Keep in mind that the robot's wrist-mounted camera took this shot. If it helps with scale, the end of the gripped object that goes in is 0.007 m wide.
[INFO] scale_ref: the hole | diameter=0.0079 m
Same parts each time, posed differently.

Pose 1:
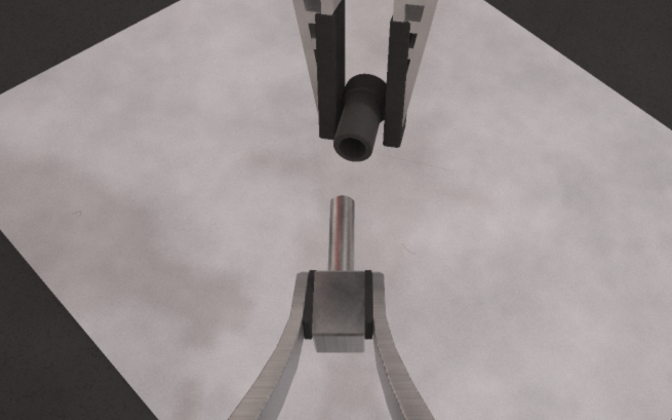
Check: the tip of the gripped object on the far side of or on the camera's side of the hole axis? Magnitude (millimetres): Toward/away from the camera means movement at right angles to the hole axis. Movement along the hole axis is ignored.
7.4 mm to the far side
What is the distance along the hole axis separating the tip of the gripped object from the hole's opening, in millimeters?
13.4

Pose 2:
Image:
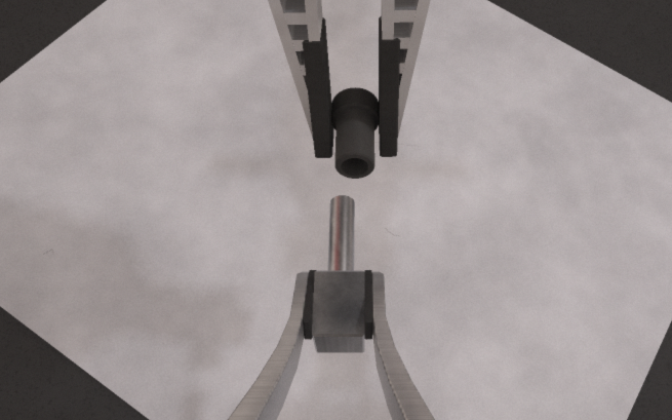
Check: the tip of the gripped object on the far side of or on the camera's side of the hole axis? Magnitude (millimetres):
3.2 mm to the far side
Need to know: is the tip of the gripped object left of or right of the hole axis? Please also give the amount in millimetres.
3.3 mm left
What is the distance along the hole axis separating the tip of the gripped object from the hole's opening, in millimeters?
9.6

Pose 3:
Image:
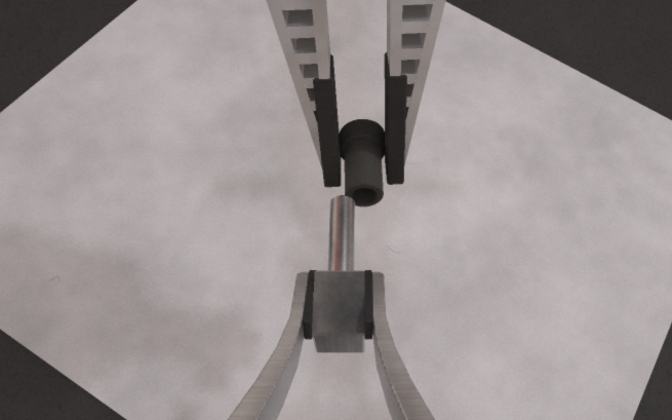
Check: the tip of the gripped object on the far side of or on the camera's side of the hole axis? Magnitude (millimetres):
4.5 mm to the camera's side
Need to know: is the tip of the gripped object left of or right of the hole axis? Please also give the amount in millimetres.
6.3 mm left
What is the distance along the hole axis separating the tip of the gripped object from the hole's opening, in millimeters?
4.9

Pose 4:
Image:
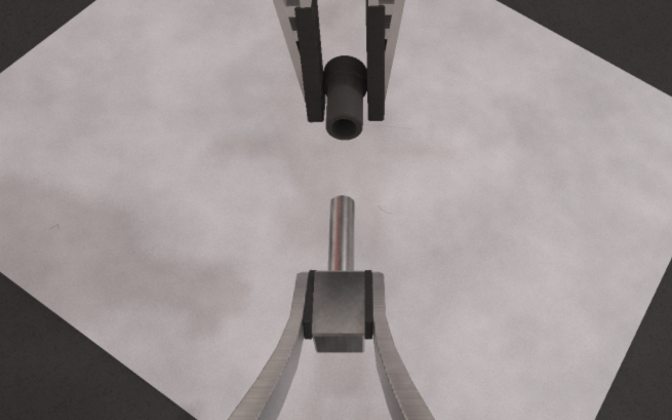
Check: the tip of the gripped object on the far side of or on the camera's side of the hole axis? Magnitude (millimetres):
0.0 mm
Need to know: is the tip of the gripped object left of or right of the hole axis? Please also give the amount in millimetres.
0.0 mm
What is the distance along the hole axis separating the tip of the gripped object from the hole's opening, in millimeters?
27.2

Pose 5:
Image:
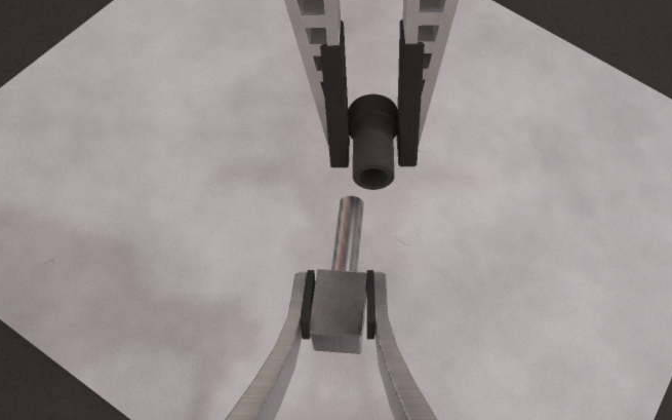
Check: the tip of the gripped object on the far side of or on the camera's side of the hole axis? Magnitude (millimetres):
8.3 mm to the far side
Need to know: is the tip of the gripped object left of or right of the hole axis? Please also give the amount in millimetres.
5.9 mm left
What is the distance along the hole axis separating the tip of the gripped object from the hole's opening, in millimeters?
1.8

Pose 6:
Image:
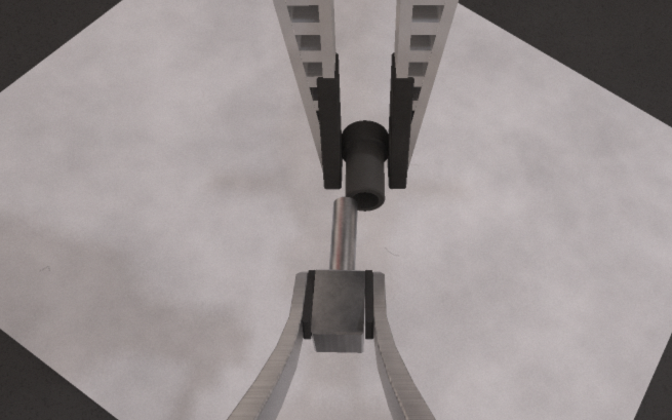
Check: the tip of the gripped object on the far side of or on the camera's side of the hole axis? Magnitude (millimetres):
0.3 mm to the camera's side
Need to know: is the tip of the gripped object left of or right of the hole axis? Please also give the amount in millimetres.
5.5 mm left
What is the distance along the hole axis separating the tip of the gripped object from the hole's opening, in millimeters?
1.0

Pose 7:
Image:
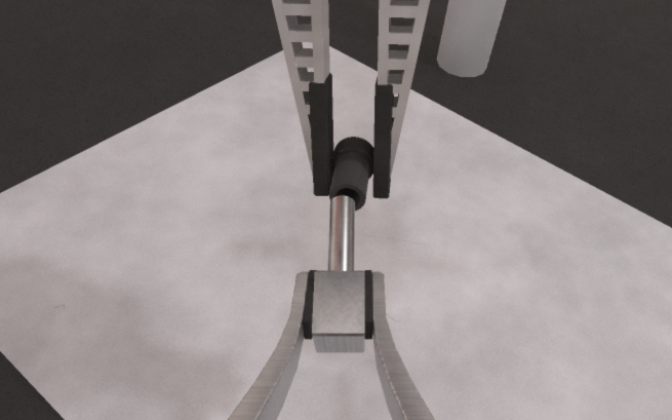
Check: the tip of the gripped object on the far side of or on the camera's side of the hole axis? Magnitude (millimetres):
8.1 mm to the camera's side
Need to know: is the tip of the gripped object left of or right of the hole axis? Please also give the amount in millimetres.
1.3 mm left
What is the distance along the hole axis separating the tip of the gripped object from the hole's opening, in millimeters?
12.0

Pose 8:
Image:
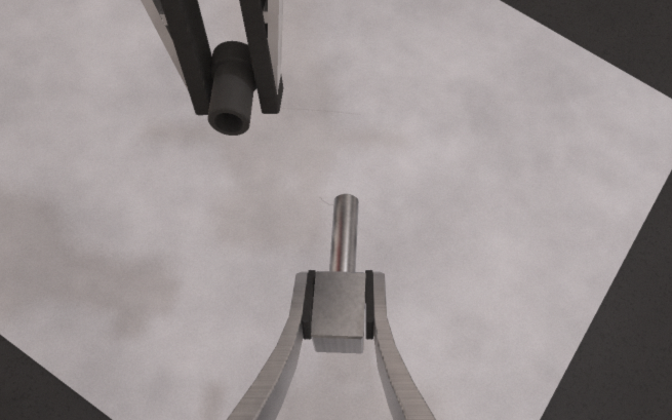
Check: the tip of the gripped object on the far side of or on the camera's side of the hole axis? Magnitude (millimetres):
4.7 mm to the far side
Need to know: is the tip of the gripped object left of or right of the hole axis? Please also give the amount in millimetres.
33.9 mm right
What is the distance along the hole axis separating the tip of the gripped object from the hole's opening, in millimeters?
18.2
